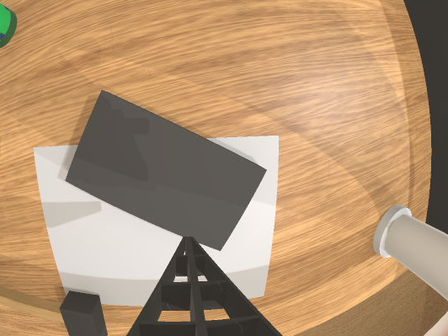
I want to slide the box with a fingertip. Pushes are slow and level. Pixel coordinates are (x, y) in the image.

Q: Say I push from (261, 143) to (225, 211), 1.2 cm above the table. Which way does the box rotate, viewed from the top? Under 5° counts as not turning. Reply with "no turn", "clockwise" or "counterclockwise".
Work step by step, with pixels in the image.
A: In the image, it goes mostly down.
The center of mass is at (164, 173).
The push's line passes right of the center of mass.
Pushing down, right of the center of mass, turns it clockwise.
Answer: clockwise
